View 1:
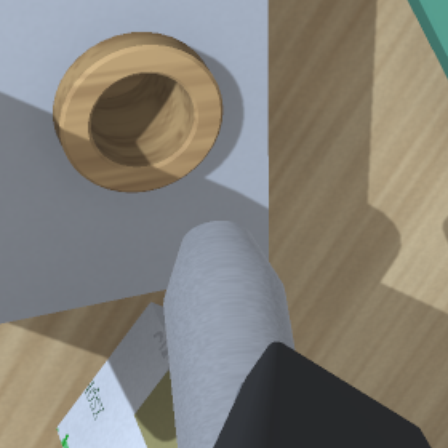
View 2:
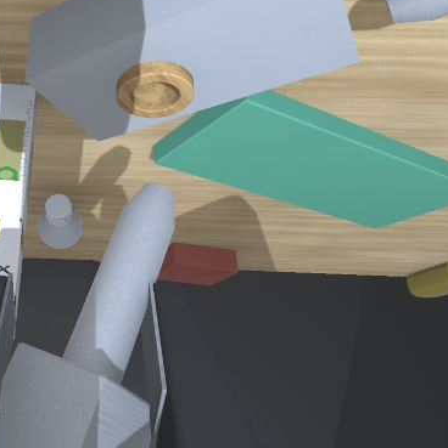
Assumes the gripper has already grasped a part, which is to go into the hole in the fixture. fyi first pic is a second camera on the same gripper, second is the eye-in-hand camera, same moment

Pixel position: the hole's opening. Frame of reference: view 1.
(144, 122)
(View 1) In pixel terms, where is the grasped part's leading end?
(217, 243)
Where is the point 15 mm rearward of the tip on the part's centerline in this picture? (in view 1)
(234, 372)
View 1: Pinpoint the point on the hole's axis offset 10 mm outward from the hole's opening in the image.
(169, 166)
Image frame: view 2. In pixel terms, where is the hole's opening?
(154, 97)
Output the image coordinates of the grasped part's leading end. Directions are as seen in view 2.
(158, 191)
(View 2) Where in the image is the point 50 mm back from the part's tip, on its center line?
(67, 433)
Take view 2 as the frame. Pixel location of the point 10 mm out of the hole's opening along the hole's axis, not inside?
(156, 133)
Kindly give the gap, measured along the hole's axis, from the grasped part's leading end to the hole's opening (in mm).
24.6 mm
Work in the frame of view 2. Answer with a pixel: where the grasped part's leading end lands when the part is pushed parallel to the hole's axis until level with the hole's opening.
(154, 99)
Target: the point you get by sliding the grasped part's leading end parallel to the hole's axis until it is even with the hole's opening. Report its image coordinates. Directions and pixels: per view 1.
(150, 125)
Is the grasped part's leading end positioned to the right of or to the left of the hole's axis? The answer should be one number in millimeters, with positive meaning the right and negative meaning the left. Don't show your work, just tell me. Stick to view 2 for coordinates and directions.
-0.2
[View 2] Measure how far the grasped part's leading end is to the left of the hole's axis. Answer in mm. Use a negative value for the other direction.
0.2
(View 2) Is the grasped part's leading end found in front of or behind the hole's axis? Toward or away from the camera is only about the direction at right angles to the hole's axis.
Behind
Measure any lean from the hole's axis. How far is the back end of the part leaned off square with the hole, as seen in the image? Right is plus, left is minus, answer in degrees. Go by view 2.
-20°
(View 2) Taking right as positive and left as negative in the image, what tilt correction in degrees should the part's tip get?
-20°
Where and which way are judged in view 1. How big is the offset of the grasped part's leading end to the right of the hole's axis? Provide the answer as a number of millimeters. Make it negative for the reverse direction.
0.4
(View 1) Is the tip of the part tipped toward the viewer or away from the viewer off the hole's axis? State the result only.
Toward
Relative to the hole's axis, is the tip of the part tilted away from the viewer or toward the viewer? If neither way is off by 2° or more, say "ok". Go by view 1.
Toward
